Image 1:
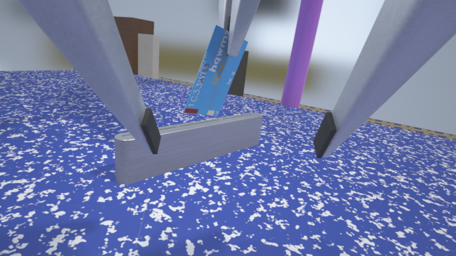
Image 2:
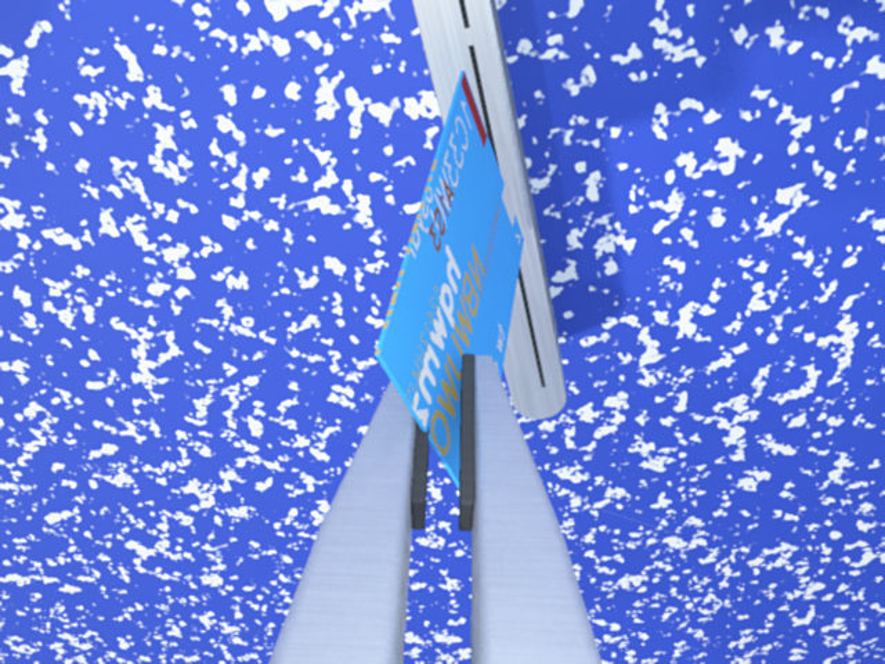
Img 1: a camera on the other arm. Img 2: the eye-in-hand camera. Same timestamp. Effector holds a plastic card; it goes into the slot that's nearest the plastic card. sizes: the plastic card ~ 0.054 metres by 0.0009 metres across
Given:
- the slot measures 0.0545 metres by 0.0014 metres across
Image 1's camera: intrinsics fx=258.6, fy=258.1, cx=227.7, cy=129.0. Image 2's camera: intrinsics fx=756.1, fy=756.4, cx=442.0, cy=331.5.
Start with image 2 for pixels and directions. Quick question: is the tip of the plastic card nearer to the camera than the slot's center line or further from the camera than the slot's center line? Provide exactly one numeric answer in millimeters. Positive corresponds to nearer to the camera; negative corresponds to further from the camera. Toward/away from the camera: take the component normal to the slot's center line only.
-0.5
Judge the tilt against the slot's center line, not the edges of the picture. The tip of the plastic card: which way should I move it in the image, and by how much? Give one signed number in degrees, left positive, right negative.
9.3°
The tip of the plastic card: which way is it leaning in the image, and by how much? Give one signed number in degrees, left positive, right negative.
-9.3°
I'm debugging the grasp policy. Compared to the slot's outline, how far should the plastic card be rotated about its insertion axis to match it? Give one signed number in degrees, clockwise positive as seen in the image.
4.6°
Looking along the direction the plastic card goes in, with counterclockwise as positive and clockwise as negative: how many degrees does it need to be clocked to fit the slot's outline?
-4.6°
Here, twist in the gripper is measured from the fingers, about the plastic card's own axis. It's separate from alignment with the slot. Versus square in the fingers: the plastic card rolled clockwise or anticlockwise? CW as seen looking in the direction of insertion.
anticlockwise
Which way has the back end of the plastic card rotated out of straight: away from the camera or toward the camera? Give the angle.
Away from the camera, 13.2°
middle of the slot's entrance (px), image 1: [201, 122]
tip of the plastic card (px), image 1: [202, 114]
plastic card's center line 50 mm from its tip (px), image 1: [219, 69]
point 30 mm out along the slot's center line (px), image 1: [203, 94]
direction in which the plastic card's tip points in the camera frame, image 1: [-0.38, 0.89, 0.27]
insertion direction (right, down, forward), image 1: [-0.10, 0.95, 0.30]
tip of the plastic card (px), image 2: [495, 162]
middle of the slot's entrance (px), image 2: [492, 147]
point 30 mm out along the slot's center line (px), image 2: [494, 197]
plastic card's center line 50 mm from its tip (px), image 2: [464, 304]
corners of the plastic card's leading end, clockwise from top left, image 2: [462, 75], [466, 74], [522, 235], [519, 235]
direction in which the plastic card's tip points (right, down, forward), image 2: [0.18, -0.76, 0.63]
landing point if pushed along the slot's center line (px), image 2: [495, 149]
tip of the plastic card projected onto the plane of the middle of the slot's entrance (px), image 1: [201, 122]
